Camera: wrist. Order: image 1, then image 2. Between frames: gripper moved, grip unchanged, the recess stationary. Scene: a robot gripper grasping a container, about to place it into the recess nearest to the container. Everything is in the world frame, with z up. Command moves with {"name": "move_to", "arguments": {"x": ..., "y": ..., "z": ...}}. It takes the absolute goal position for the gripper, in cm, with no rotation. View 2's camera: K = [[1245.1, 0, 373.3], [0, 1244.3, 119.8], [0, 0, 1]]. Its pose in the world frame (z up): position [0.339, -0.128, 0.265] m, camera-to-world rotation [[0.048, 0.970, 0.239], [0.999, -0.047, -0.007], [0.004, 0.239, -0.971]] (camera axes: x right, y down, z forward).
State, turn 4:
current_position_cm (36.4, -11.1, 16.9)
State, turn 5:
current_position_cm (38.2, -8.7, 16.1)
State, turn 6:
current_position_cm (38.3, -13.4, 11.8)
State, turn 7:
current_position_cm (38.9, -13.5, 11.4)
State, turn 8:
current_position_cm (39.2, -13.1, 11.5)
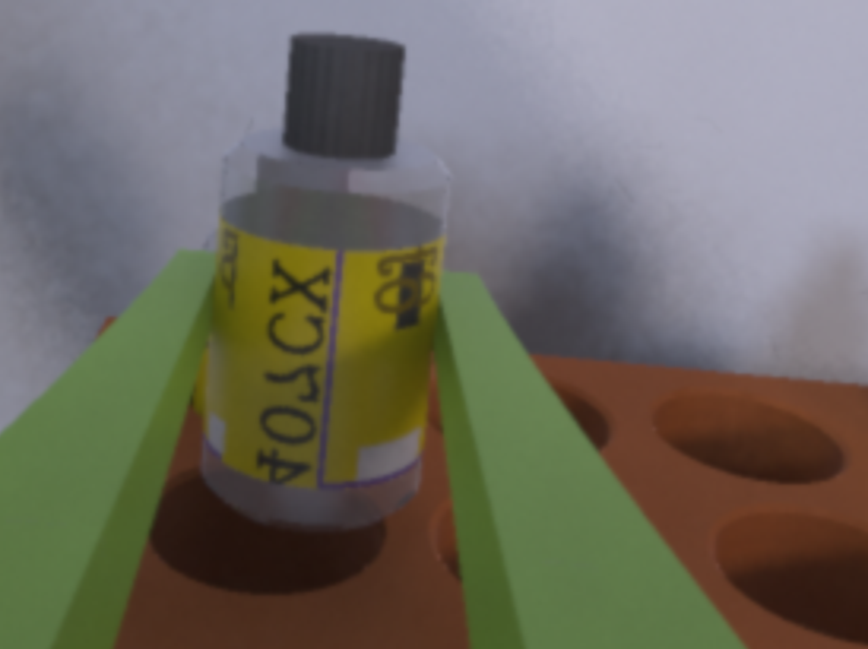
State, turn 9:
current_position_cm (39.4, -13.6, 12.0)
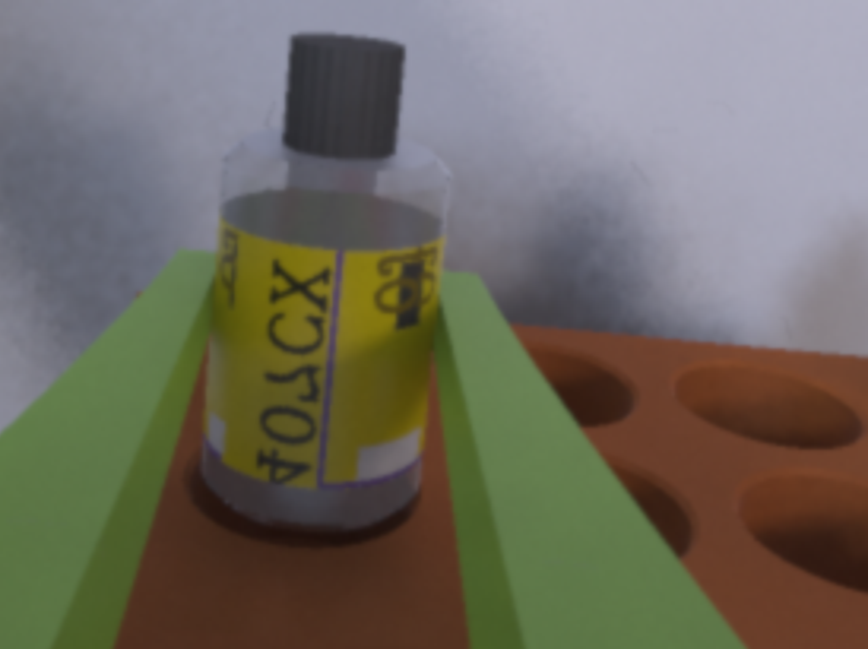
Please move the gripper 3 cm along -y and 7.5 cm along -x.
{"name": "move_to", "arguments": {"x": 31.9, "y": -16.6, "z": 12.0}}
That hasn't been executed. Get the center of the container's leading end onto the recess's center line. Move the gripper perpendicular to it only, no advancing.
{"name": "move_to", "arguments": {"x": 39.4, "y": -13.7, "z": 11.6}}
